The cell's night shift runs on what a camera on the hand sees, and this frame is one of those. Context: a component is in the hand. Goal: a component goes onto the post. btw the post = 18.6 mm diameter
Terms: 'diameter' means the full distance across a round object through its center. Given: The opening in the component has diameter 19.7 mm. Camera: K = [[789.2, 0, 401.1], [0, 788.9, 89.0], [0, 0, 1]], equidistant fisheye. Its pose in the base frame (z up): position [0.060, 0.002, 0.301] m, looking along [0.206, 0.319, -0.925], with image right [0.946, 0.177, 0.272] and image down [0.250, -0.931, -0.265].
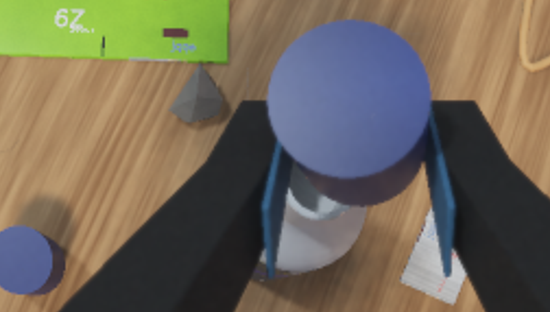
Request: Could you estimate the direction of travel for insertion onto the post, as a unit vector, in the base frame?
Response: [0.00, 0.00, -1.00]

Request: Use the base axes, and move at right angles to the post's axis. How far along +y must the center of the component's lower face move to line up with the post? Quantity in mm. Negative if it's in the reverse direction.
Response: 0

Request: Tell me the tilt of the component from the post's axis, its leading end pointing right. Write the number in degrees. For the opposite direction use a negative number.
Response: +16

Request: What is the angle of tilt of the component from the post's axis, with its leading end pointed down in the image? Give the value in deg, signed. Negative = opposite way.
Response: 0
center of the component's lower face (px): (361, 142)
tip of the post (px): (321, 179)
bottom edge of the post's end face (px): (320, 220)
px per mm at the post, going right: 4.3

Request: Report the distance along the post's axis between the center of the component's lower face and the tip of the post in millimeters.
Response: Can't tell exactly when looking along the axis: probably 30 to 49 mm. A look from the side would help.
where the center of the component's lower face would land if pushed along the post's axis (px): (321, 178)
